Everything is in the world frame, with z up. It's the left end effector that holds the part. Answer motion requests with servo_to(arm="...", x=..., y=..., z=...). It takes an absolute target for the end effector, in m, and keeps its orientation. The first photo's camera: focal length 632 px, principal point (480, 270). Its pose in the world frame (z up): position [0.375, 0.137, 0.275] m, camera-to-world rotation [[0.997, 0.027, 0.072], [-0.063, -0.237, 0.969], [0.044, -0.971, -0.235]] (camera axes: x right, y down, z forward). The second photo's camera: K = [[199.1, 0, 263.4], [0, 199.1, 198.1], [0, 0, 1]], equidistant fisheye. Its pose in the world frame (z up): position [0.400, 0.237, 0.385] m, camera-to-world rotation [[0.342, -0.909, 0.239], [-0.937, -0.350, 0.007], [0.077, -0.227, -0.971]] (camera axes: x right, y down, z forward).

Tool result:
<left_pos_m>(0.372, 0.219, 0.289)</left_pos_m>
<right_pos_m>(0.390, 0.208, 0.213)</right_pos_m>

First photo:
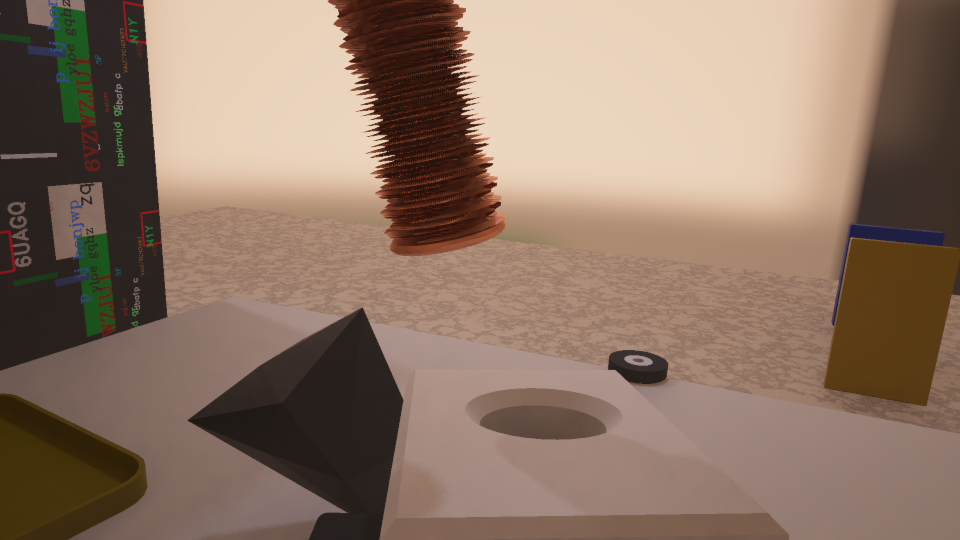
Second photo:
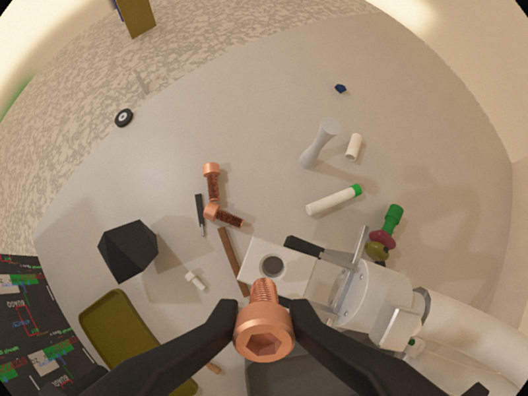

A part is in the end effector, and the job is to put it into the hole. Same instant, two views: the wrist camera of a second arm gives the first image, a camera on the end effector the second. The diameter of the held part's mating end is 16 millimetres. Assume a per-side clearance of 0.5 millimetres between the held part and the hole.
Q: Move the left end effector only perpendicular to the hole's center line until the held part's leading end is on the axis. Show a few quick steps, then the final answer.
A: Now at (0.372, 0.219, 0.289)
Move by (0.013, -0.001, 0.000)
x: 0.372 + 0.013 = 0.385
y: 0.219 - 0.001 = 0.218
z: 0.289 + 0.000 = 0.289
=> servo_to(arm="left", x=0.385, y=0.218, z=0.289)
